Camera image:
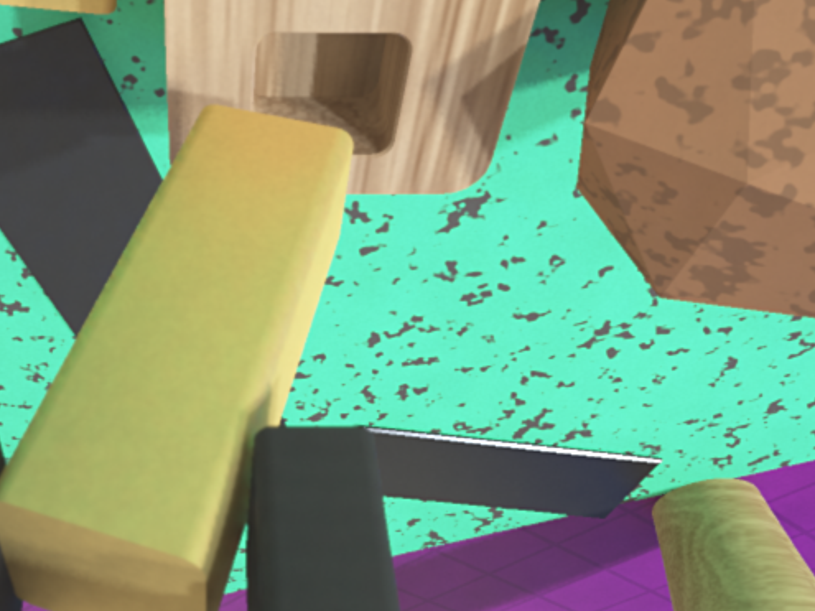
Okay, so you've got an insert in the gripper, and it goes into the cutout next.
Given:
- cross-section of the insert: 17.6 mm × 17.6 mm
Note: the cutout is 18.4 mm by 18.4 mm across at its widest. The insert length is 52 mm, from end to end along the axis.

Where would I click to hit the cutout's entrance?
(326, 99)

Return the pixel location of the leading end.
(271, 177)

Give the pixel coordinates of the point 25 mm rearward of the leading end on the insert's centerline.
(205, 333)

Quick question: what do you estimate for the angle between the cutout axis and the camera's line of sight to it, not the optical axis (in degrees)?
36

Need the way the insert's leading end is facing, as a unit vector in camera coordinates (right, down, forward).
[0.32, -0.68, 0.66]

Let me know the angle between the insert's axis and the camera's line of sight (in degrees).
41

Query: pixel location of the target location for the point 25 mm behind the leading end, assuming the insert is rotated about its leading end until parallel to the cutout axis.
(284, 344)

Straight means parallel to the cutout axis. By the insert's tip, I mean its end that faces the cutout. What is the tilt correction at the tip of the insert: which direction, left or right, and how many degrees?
Left, 18°

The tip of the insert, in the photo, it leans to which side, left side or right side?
right

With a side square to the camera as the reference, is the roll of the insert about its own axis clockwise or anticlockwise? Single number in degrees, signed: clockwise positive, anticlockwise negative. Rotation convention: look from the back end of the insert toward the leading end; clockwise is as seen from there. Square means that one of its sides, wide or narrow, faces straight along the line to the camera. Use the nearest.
-14

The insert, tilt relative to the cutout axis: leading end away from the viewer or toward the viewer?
Away

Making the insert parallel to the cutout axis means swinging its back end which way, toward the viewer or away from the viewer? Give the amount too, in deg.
4 degrees away

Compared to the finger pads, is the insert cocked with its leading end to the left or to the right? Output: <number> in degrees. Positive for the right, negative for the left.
18
